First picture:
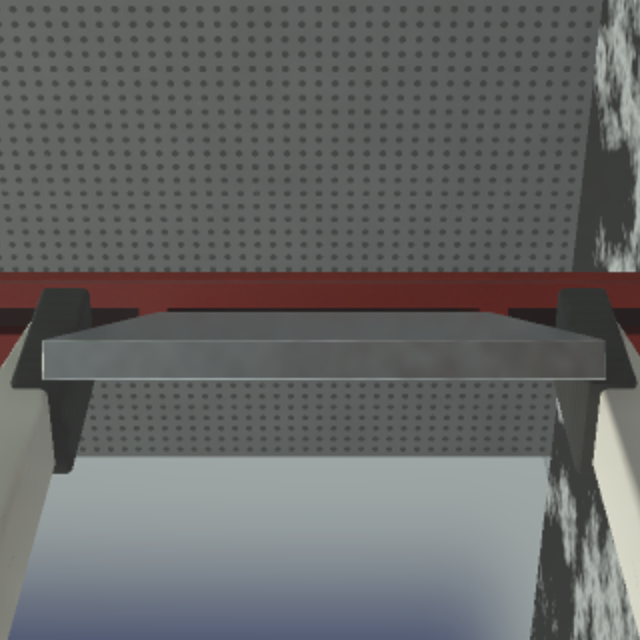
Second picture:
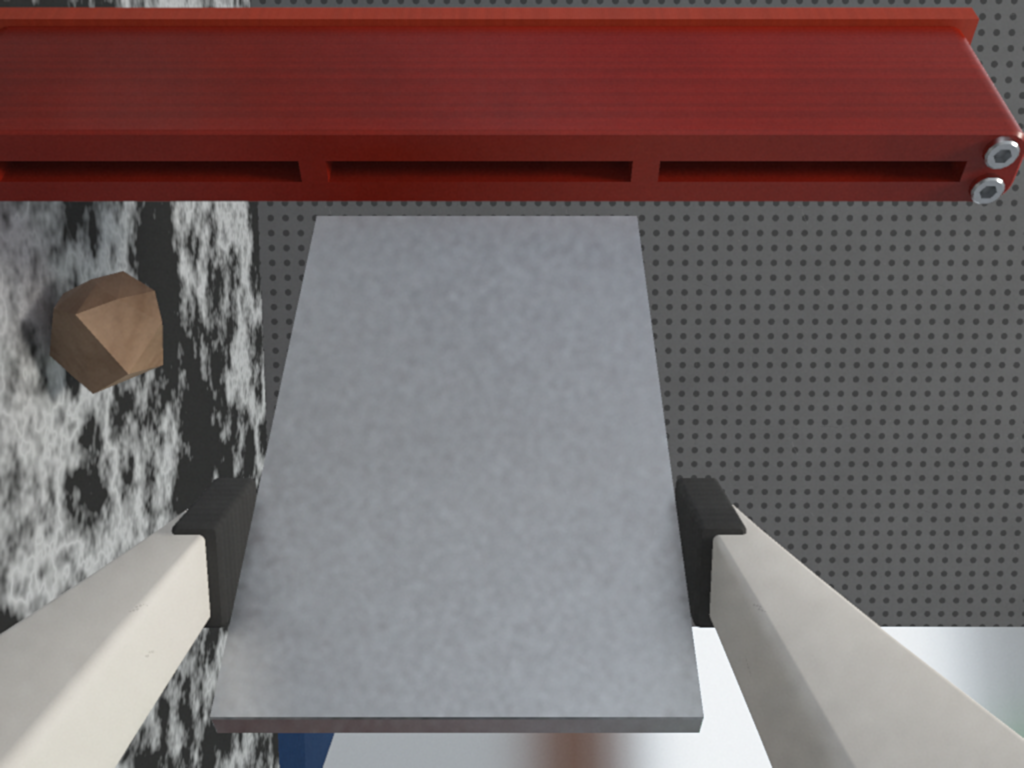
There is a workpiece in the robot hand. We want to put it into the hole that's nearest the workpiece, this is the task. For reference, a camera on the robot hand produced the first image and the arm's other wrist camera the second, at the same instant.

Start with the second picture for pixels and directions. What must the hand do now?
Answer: It's lined up and straight, so slide it straight in.
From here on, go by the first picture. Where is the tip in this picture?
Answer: (324, 323)
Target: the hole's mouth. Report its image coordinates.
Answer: (323, 321)
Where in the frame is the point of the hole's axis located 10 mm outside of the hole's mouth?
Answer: (323, 323)
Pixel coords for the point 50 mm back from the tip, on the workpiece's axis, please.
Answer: (324, 337)
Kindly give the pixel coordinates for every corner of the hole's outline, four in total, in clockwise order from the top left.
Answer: (166, 308), (480, 308), (480, 334), (166, 334)
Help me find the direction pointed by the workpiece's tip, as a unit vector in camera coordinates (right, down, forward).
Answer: [0.00, 0.14, 0.99]
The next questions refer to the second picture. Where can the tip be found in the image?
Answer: (477, 224)
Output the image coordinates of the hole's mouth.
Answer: (479, 171)
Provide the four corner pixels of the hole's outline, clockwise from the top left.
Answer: (325, 160), (632, 160), (630, 182), (328, 182)
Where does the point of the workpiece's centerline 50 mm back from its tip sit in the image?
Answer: (469, 430)
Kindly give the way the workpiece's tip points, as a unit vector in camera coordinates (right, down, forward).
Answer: [0.00, -0.72, 0.69]
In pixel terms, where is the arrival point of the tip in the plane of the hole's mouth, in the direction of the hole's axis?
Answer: (479, 172)
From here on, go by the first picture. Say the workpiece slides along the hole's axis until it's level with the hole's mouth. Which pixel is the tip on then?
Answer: (324, 320)
